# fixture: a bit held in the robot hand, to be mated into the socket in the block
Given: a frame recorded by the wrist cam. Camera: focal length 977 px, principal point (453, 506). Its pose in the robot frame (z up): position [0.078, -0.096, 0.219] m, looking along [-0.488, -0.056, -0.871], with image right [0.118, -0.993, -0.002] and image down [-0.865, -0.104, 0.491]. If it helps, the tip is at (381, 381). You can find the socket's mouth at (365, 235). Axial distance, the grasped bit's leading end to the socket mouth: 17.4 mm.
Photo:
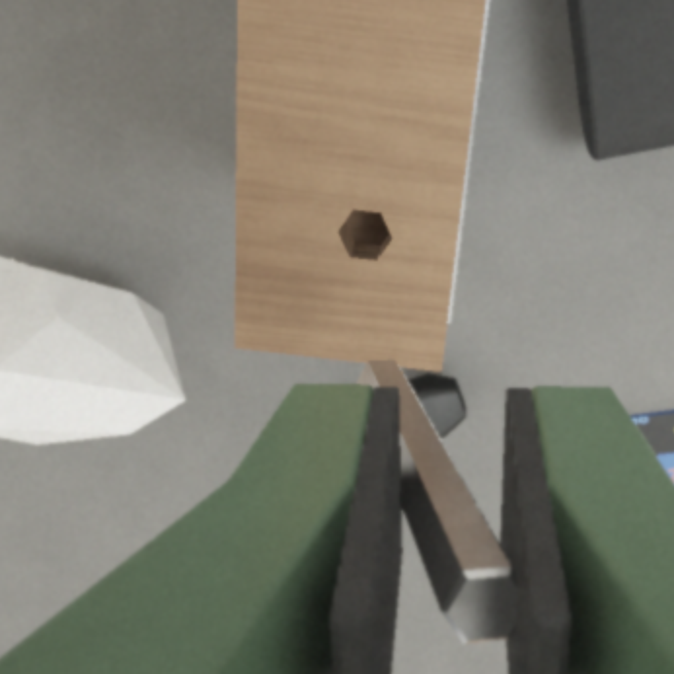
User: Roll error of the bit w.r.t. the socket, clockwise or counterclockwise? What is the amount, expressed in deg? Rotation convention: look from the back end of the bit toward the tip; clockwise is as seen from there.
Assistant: 6.2° counterclockwise

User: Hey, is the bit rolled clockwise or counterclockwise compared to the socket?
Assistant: counterclockwise

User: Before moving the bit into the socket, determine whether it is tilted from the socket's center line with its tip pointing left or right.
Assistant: left

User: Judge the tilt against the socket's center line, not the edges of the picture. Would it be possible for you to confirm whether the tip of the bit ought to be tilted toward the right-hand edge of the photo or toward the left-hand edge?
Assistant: It ought to be tilted toward the right-hand edge.

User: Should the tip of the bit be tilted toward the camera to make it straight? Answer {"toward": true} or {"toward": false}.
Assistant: {"toward": true}

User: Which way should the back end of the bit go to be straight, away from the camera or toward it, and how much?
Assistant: Away from the camera, 9.4 degrees.

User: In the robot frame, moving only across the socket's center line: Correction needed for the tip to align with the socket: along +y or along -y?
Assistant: +y

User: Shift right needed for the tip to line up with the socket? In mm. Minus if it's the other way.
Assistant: -6

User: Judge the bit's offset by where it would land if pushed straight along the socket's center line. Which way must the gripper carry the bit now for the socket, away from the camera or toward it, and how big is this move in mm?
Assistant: Toward the camera, 11 mm.

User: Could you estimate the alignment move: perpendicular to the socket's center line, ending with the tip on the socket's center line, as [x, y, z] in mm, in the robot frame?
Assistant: [11.9, 4.2, 0.0]

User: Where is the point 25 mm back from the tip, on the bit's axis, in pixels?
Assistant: (415, 454)

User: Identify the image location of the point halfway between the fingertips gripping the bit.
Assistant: (451, 473)

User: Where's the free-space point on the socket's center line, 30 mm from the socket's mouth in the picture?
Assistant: (339, 312)

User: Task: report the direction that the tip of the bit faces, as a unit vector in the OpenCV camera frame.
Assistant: [-0.19, -0.38, 0.91]

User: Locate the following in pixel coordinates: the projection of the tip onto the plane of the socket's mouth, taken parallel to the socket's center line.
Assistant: (390, 330)
